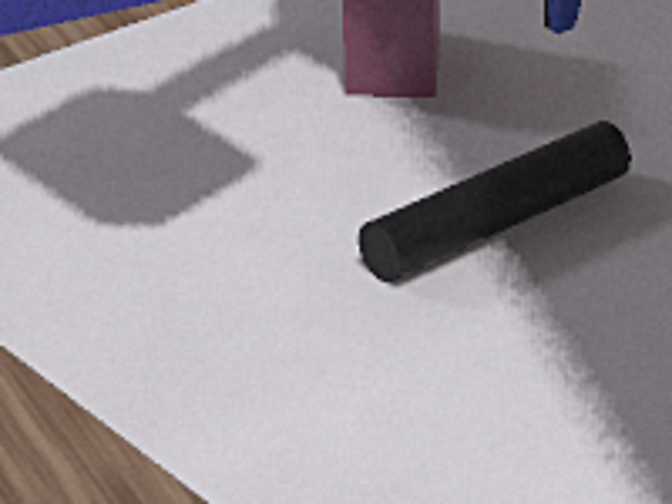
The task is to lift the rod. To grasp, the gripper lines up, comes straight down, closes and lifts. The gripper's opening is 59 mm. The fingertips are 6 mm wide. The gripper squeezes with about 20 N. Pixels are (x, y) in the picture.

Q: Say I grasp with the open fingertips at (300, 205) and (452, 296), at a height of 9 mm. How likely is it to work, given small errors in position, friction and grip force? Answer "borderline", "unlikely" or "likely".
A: borderline
